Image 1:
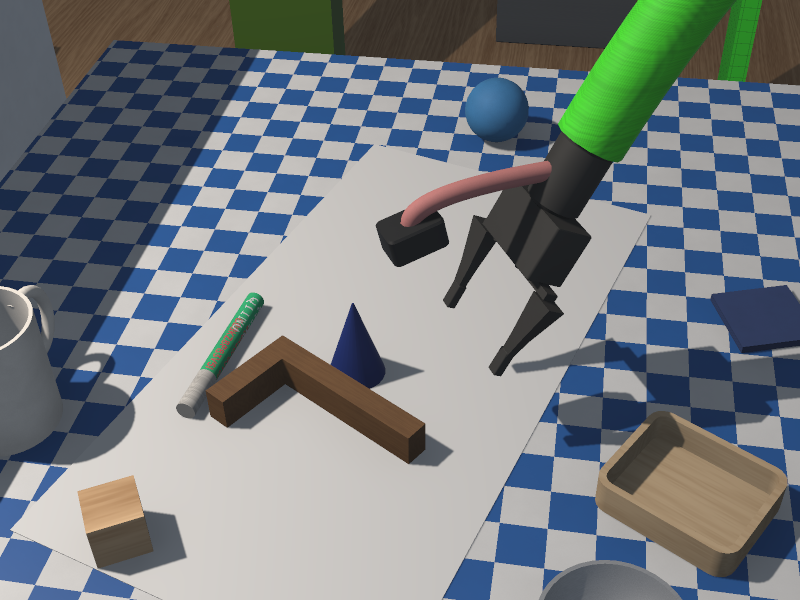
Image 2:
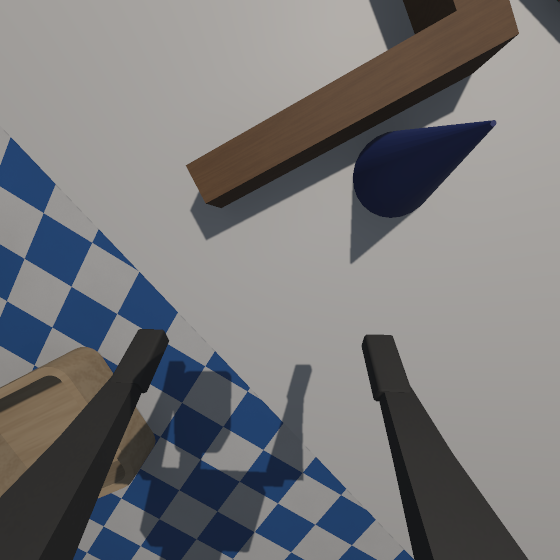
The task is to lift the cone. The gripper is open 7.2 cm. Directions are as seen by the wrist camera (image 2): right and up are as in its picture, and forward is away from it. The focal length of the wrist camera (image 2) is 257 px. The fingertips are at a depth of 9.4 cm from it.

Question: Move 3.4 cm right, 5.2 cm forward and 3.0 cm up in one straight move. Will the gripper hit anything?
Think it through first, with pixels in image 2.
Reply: Path of the gripper's tip: [263, 337] to [328, 264]
Height above the table: 7.0 cm to 1.1 cm
Nothing is in the way.
Answer: No.

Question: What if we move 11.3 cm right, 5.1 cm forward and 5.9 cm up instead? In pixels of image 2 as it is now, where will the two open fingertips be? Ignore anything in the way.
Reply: [404, 213] and [536, 213]

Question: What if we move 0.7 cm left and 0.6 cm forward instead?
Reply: [156, 331] and [339, 336]
